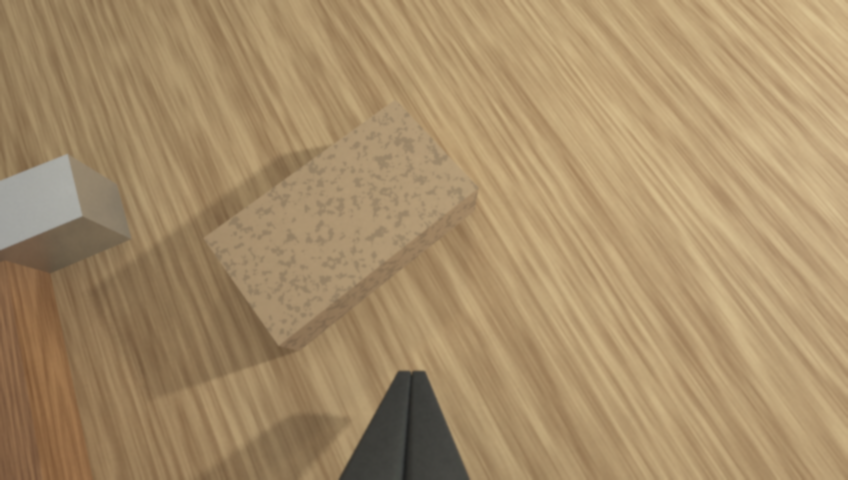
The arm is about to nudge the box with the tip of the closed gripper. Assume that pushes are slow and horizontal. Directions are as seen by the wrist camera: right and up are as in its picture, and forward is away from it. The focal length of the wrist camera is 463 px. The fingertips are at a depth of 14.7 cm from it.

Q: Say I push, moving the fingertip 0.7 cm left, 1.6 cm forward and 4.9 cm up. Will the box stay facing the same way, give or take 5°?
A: No.

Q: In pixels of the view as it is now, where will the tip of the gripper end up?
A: (394, 225)

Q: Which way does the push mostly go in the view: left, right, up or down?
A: up

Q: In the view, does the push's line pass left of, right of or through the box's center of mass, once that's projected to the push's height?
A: Right of it

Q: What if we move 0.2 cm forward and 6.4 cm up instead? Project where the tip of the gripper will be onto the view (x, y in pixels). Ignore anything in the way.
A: (412, 178)
